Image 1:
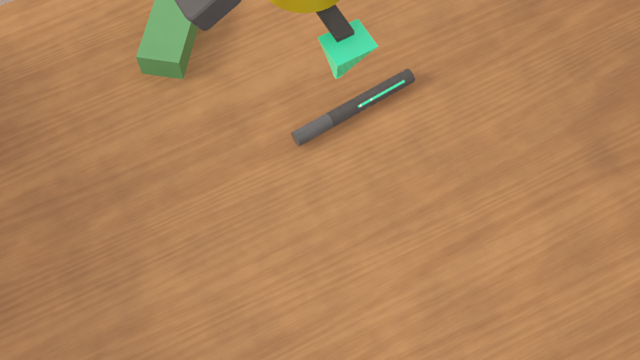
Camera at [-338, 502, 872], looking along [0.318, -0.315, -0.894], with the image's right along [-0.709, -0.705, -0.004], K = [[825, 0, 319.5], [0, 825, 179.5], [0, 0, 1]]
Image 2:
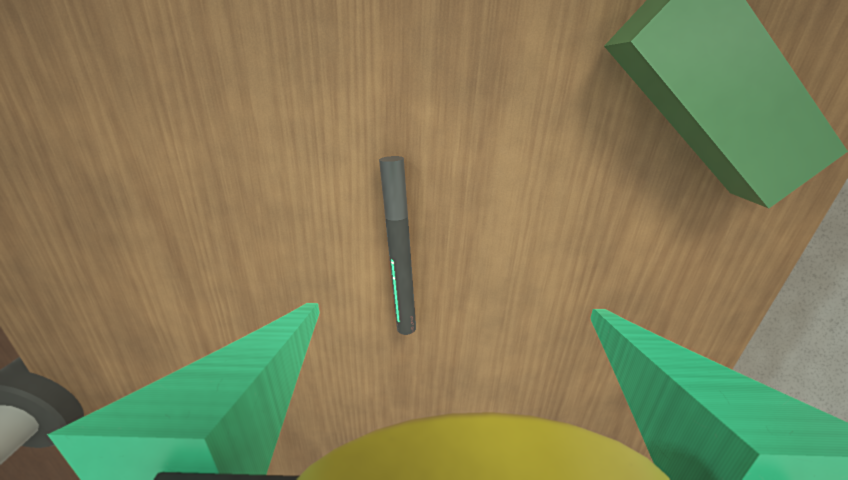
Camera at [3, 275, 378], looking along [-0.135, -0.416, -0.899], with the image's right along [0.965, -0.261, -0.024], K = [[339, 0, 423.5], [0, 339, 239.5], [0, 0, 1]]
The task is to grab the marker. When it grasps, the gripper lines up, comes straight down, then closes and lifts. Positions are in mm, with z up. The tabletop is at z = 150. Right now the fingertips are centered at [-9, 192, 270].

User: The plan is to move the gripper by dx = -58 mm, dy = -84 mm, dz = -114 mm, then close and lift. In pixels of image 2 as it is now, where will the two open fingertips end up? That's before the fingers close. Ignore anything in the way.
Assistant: [335, 317] and [466, 320]

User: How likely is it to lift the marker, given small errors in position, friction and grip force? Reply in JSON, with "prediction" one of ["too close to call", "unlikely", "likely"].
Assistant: {"prediction": "likely"}
